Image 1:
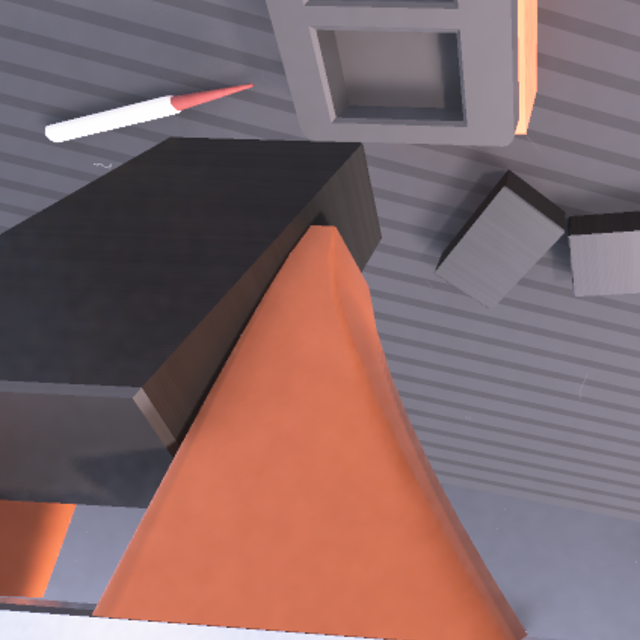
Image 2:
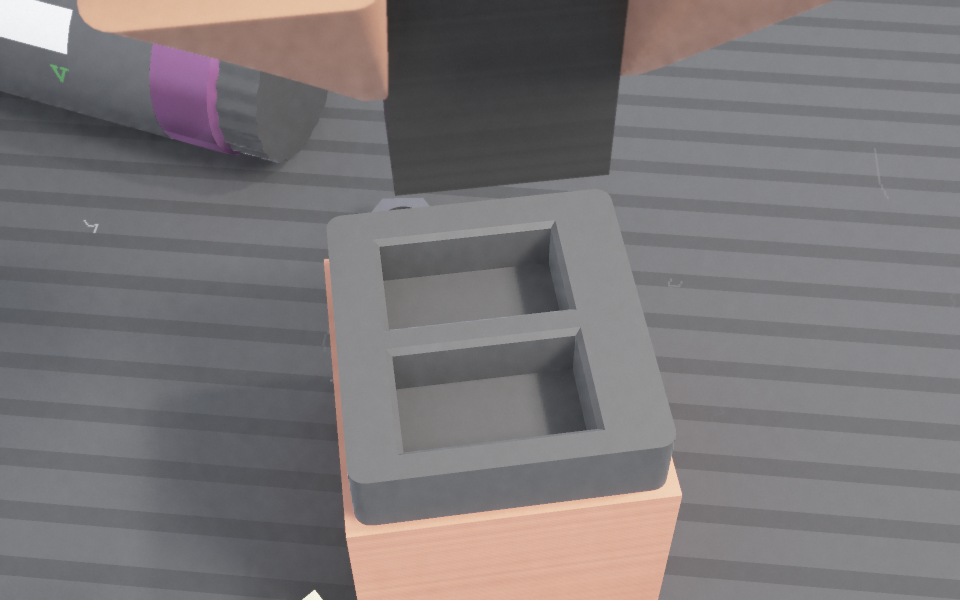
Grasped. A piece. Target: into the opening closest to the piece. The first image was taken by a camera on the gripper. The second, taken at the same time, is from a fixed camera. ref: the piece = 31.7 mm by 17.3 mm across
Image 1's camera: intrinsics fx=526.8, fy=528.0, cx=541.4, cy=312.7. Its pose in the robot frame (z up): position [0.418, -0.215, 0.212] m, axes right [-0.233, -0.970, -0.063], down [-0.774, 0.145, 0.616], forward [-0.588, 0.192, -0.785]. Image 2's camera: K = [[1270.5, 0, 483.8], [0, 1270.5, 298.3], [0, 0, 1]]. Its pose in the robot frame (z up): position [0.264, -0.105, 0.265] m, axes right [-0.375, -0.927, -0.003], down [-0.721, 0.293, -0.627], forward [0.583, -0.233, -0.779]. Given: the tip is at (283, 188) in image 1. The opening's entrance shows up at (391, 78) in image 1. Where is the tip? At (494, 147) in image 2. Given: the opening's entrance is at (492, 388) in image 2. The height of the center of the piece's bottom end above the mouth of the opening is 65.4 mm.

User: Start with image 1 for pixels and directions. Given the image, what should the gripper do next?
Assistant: It's lined up and straight, so guide it straight in.
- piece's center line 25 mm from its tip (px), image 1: (200, 267)
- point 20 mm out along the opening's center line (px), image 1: (367, 101)
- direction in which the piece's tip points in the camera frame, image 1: [0.06, -0.61, 0.79]
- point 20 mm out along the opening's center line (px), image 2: (492, 324)
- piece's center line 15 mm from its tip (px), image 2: (495, 70)
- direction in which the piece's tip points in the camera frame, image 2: [0.00, 0.63, 0.78]
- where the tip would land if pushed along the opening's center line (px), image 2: (493, 394)
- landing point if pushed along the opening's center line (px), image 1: (392, 83)
